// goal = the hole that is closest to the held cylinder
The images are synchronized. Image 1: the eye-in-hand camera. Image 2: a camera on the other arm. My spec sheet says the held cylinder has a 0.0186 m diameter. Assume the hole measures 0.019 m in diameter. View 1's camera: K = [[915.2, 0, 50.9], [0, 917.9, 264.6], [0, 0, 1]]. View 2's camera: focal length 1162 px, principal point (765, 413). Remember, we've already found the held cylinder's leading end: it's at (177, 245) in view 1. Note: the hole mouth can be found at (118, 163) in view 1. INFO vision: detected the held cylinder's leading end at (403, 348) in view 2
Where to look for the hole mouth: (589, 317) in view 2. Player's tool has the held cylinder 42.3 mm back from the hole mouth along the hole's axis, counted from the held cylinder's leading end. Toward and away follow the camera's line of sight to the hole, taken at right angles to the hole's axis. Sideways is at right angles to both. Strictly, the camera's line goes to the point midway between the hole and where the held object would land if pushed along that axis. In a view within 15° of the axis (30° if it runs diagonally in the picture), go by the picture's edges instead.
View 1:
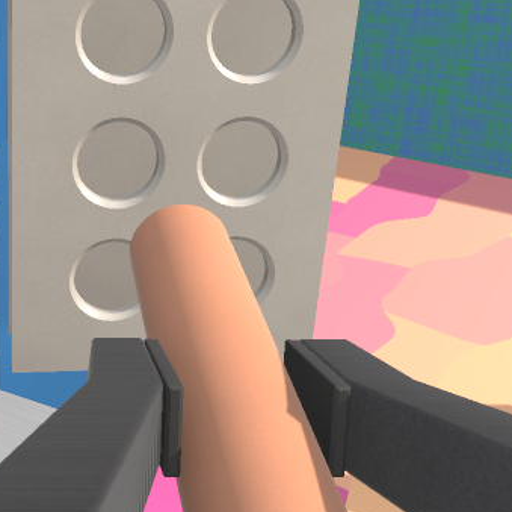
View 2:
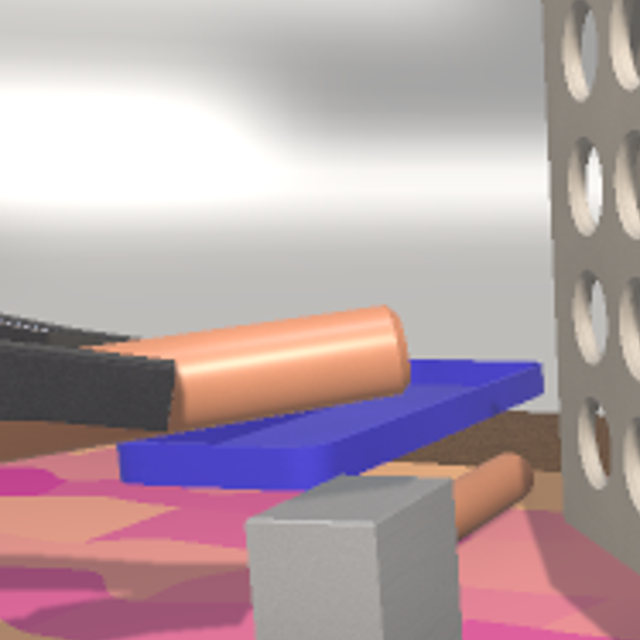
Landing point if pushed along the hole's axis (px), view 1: (138, 178)
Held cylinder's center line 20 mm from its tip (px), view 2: (300, 364)

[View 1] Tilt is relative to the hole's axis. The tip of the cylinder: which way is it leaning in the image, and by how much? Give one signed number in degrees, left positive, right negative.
-6°
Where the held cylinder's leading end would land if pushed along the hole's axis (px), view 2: (597, 335)

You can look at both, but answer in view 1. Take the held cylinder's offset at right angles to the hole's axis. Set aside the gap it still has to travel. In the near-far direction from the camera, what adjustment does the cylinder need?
Move it nearer the camera.

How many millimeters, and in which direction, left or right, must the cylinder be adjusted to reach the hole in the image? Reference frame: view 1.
2.2 mm, left

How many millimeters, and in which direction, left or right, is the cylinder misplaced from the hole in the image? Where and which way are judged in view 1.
2.2 mm, right
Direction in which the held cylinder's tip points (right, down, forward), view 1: [-0.02, -0.47, 0.88]
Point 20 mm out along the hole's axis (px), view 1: (133, 190)
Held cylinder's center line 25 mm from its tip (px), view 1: (199, 314)
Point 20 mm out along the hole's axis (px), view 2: (502, 322)
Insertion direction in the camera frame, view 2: [0.88, -0.10, 0.47]

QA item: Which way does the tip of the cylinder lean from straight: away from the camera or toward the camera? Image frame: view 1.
The tip leans 3° toward the camera.
